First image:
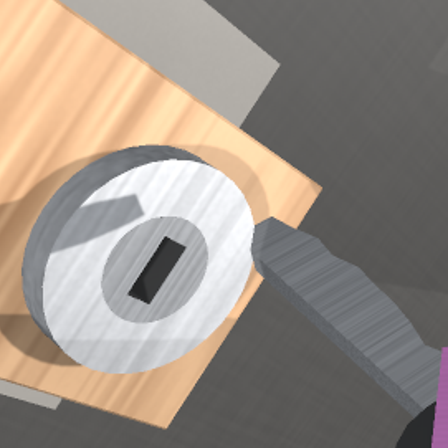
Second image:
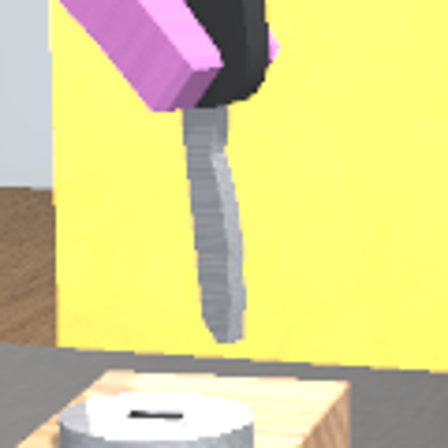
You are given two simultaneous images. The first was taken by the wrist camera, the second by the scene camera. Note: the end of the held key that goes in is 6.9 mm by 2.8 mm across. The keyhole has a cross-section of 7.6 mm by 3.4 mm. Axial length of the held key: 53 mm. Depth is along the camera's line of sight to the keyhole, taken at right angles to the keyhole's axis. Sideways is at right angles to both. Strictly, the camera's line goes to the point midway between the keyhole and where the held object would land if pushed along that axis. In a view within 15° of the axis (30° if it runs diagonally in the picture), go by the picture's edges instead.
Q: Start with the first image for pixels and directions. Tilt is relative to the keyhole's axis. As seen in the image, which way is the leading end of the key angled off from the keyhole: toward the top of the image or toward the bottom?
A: top
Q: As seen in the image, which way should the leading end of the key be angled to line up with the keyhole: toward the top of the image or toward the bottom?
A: bottom
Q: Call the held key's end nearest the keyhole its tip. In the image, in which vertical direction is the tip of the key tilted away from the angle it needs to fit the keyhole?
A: Up
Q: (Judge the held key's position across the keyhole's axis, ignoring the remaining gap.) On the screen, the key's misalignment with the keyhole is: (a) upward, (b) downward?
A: (a) upward
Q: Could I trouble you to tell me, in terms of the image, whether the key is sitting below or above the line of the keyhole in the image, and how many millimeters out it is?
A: Above, 10.2 mm
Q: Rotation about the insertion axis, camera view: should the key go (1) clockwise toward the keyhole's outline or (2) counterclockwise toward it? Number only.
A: 2
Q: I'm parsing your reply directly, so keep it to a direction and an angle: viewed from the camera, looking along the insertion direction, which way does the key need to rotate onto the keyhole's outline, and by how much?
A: counterclockwise 34°
